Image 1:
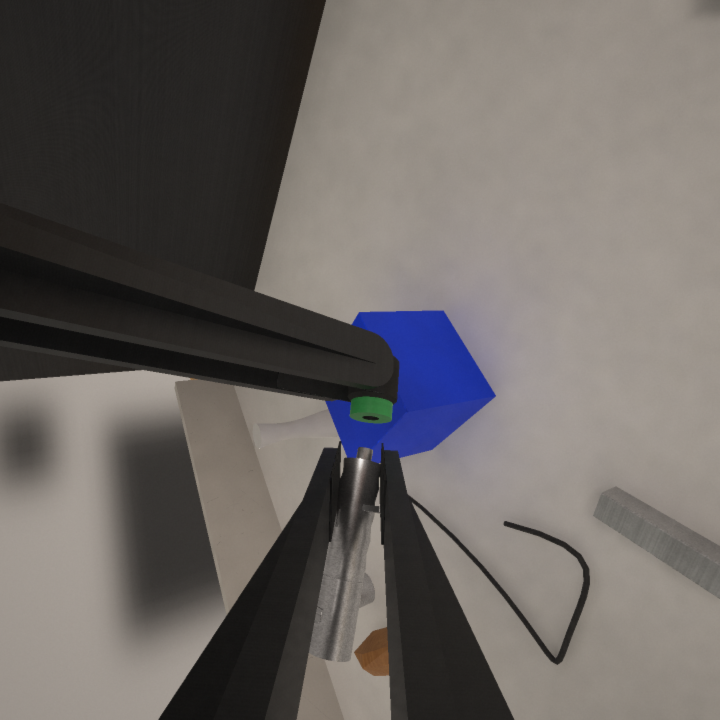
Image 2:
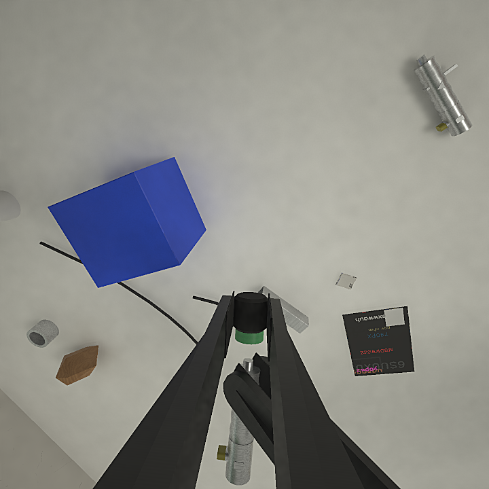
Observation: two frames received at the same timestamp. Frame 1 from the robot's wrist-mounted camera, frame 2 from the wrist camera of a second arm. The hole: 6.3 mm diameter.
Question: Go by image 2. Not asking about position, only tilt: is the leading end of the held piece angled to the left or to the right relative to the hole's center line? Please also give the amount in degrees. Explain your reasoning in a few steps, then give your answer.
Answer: Leading end at (248,360)
50 mm back along its center line: (240,451)
If it were straight, that would be at (244,446)
The difference has a component of 3.7 px to the left
At about 1.81 px/mm, that's 3.7 / 1.81 = 2.0 mm
Its rear end leans asin(2.0 / 50) = 2° that way, so its leading end points to the right
=> 2 deg right

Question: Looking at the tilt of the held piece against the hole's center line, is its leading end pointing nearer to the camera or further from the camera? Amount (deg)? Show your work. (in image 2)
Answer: Leading end at (248,360)
50 mm back along its center line: (240,451)
If it were straight, that would be at (244,446)
The difference has a component of 5.6 px nearer to the camera
At about 1.41 px/mm, that's 5.6 / 1.41 = 4.0 mm
Its rear end leans asin(4.0 / 50) = 5° that way, so its leading end points further from the camera
=> 5 deg further

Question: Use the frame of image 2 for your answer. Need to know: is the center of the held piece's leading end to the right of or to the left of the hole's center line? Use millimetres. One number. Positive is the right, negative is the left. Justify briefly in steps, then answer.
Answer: Leading end at (248,360), hole at (249,338)
Gap along the axis ≈ 11.6 mm
Pushed straight in, it lands at (249,339)
Its miss has a component of 0.4 px to the right
Scale that way ≈ 1.84 px/mm
Offset = 0.4 / 1.84 = 0.2 mm
=> 0.2
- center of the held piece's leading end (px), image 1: (365,448)
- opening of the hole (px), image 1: (370,418)
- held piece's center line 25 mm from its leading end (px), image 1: (352,522)
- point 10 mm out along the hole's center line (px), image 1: (368,445)
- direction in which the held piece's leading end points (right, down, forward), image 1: [0.19, -0.91, 0.37]
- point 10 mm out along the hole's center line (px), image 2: (248,356)
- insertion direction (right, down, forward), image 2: [0.05, -1.00, -0.07]
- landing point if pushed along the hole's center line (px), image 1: (368,417)

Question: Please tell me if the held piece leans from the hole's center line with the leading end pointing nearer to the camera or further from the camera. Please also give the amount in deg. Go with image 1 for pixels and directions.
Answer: 1 deg further

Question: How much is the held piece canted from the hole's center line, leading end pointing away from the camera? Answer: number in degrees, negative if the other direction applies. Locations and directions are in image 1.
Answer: 1
